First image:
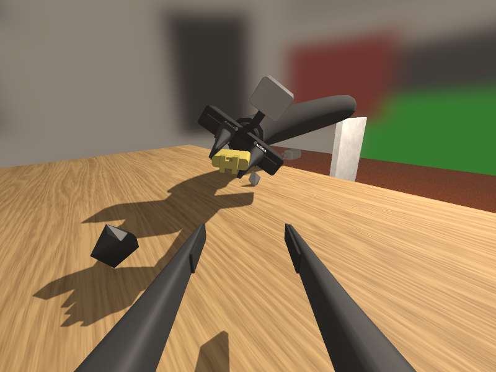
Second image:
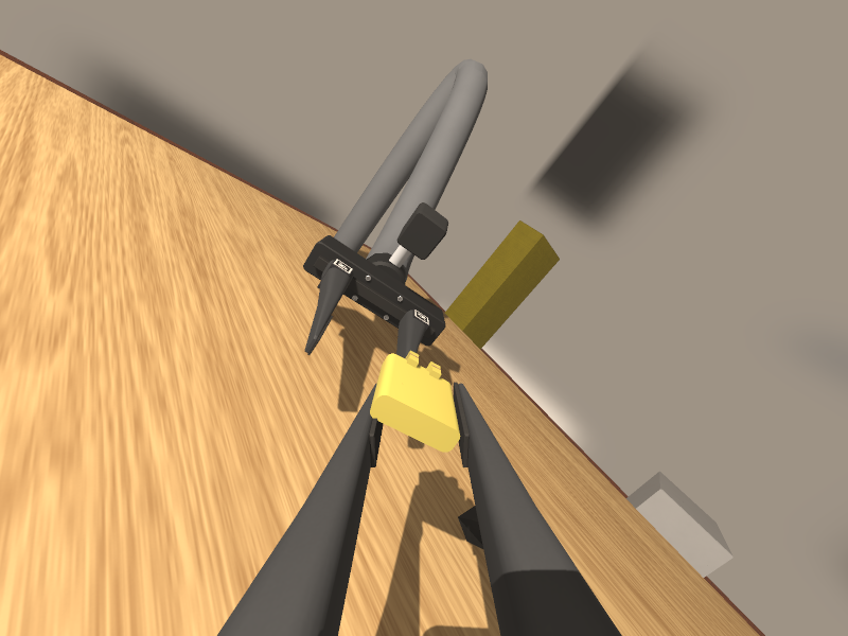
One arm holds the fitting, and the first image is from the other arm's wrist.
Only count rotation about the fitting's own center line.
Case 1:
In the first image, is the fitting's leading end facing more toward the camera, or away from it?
Toward
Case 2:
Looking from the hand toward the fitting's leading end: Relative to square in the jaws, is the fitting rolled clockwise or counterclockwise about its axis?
Clockwise
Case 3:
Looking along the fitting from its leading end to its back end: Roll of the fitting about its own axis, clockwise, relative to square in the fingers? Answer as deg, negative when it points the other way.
-30.0
